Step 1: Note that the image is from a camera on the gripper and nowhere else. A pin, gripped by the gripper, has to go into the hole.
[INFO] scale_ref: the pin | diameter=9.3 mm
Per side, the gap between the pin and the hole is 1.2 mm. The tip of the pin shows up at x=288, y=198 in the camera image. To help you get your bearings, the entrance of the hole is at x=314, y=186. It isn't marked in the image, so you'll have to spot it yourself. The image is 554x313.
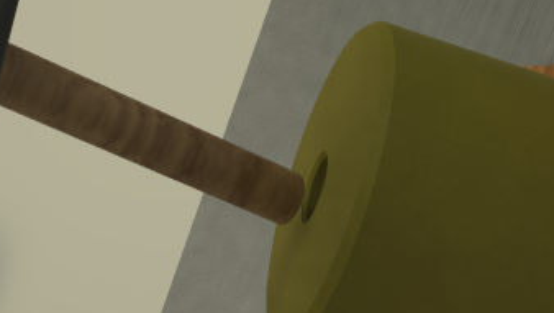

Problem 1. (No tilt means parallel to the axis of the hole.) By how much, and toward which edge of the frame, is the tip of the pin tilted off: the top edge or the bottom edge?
4.5° toward the bottom edge
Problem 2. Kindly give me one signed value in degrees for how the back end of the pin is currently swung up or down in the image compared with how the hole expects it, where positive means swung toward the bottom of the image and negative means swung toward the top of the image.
-4.5°
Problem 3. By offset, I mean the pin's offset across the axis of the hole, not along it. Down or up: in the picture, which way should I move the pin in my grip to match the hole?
up
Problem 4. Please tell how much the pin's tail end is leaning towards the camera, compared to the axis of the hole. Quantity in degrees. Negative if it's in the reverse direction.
18.3
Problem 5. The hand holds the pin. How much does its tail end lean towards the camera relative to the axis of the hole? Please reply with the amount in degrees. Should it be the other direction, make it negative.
18.3
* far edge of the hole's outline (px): x=307, y=184
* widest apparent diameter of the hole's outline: 68 px
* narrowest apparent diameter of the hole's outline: 14 px
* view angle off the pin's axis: 61.4 deg
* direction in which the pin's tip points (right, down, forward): [0.87, 0.42, 0.26]
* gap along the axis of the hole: 3.9 mm
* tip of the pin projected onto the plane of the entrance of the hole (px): x=310, y=206
